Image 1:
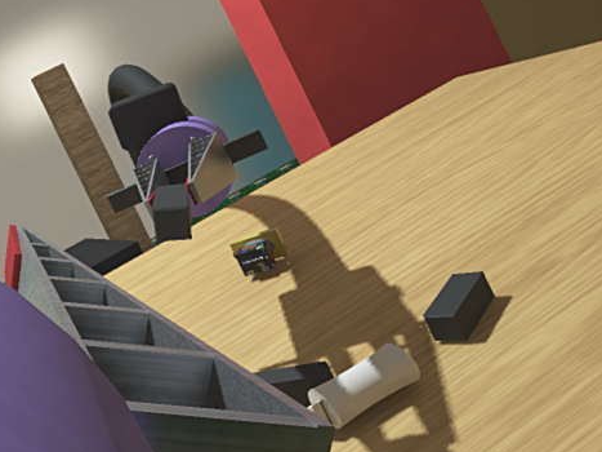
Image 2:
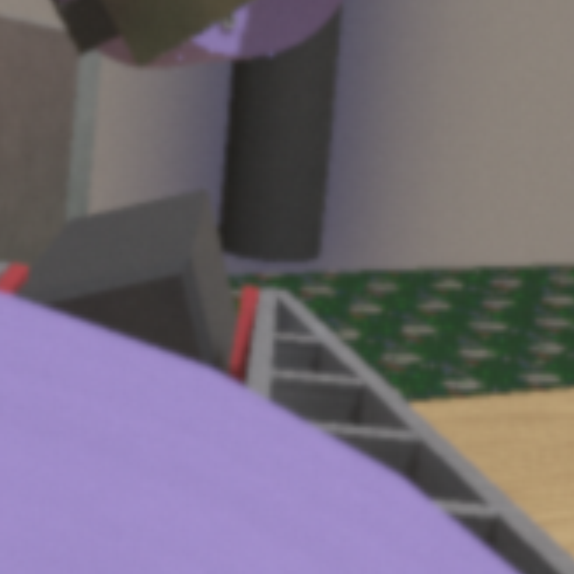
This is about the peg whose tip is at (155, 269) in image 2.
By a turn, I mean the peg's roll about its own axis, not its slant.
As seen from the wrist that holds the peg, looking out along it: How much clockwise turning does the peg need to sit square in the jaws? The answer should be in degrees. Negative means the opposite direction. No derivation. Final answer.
18
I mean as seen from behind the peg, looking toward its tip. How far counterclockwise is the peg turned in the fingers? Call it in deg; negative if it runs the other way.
18
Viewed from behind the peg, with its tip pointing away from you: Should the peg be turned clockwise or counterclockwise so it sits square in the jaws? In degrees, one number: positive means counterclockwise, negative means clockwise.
-18
